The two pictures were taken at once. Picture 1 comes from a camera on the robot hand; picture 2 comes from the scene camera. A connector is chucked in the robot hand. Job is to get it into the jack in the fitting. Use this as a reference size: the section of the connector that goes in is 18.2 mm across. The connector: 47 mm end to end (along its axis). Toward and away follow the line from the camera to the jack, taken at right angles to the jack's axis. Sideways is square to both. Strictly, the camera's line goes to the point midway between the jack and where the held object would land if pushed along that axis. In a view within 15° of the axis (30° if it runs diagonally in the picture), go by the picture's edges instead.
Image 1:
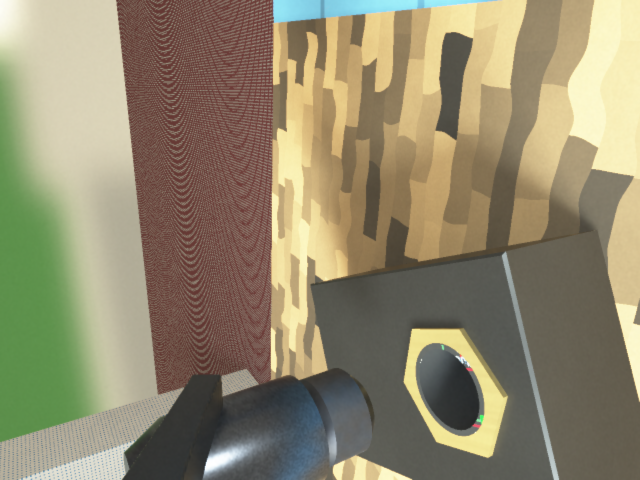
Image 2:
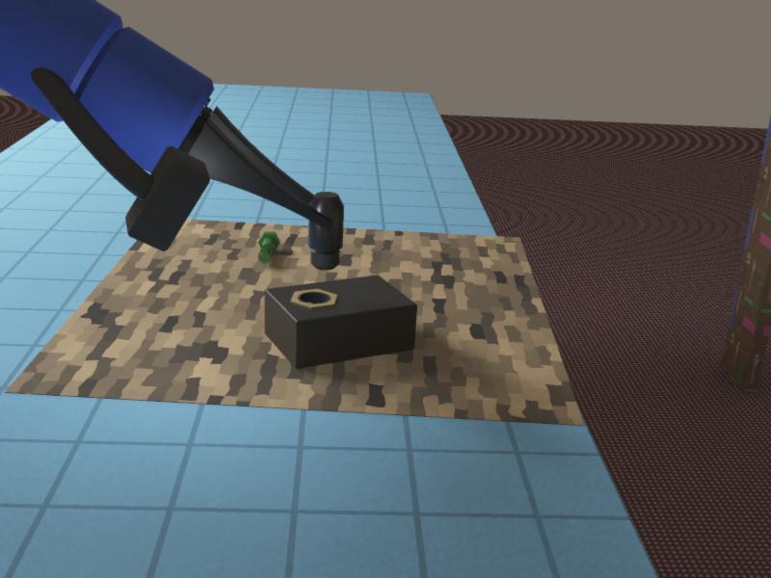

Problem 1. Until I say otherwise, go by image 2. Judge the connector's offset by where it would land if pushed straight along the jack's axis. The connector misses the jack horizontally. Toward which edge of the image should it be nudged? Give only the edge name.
left
